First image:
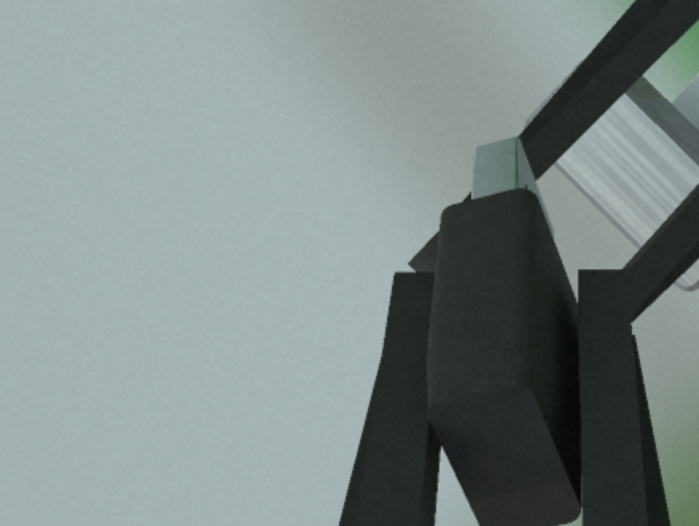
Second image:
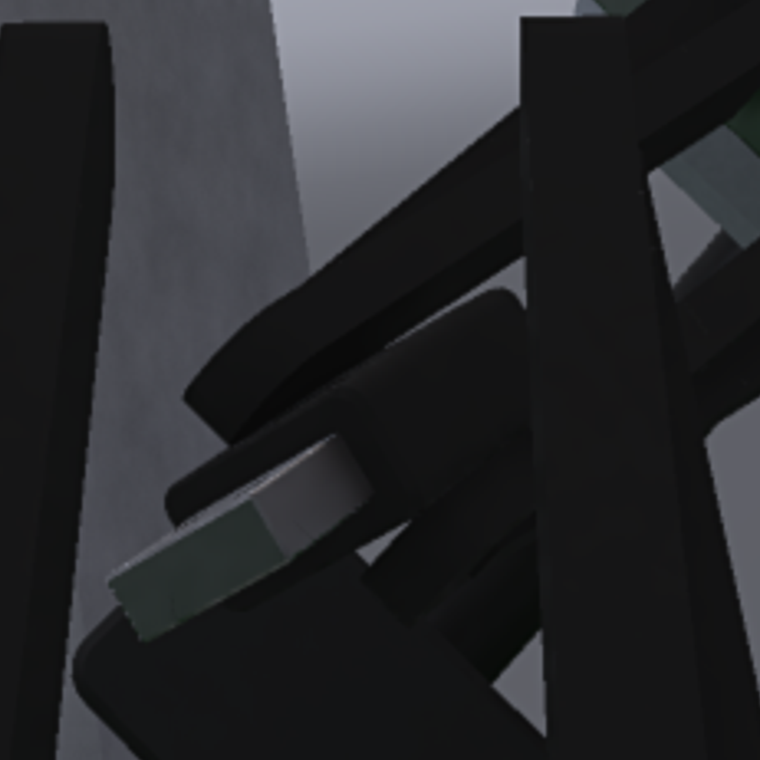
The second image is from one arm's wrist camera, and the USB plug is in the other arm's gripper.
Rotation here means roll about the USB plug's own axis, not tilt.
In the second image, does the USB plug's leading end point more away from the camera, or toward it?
Toward
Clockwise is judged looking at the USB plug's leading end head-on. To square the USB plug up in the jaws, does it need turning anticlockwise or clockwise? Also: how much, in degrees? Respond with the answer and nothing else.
Anticlockwise, 16°
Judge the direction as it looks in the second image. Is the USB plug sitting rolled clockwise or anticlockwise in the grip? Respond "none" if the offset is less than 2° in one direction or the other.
Clockwise
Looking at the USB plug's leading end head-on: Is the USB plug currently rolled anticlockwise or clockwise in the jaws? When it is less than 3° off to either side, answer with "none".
Clockwise
